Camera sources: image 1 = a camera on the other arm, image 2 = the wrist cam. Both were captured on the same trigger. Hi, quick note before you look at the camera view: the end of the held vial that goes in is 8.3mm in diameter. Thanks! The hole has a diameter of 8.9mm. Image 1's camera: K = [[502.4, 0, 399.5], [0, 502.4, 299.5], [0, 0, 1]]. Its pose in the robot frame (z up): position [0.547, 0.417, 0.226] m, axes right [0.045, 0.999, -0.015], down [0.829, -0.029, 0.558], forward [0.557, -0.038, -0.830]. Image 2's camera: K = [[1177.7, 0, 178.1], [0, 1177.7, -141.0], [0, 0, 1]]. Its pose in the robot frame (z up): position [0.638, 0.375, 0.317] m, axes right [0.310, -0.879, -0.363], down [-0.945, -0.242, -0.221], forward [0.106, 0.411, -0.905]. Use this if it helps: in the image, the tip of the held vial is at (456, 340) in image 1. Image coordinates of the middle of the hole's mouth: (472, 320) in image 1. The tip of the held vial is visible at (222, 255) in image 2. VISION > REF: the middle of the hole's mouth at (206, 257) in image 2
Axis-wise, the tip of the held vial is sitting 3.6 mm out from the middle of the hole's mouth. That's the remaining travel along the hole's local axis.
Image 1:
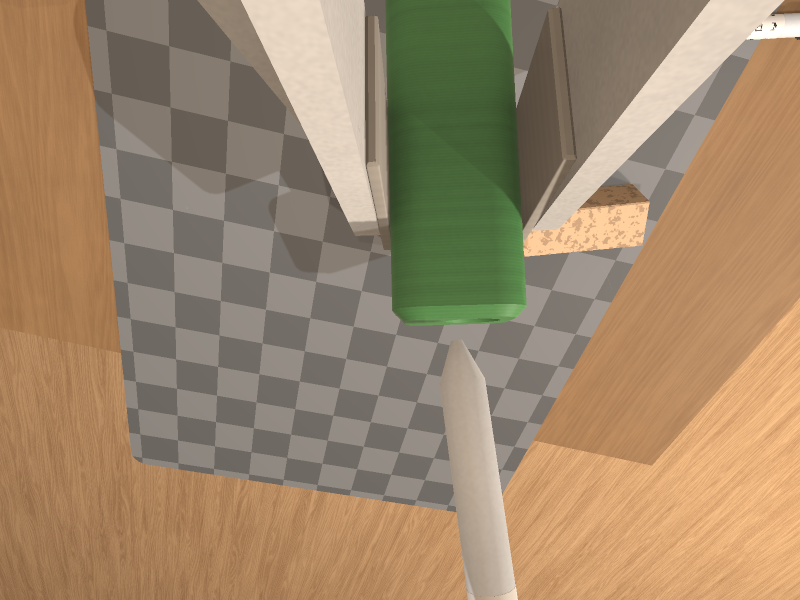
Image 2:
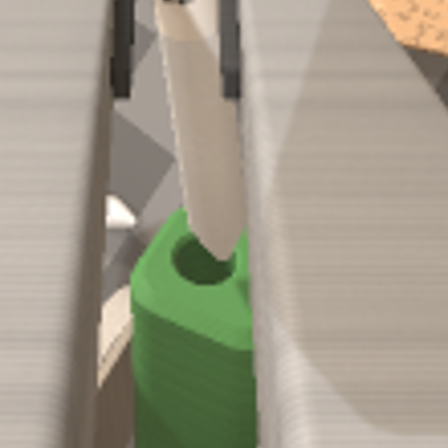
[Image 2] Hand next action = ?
Tilt the held vial's rear end 6 degrees to the right, pivoting on its leading end. Shift the held vial 2 mm to the left and 3 mm away from the viewer. Then guide it straight in.
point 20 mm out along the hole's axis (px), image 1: (477, 430)
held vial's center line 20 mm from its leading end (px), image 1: (472, 452)
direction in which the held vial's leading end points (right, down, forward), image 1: [-0.12, -0.98, 0.17]
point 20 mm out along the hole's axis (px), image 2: (208, 154)
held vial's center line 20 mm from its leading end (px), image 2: (208, 150)
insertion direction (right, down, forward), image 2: [0.00, 0.86, 0.51]
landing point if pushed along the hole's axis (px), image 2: (222, 273)
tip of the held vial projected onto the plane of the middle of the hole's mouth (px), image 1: (455, 320)

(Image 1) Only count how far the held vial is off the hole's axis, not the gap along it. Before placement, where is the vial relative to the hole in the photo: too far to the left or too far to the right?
It's too far to the left.
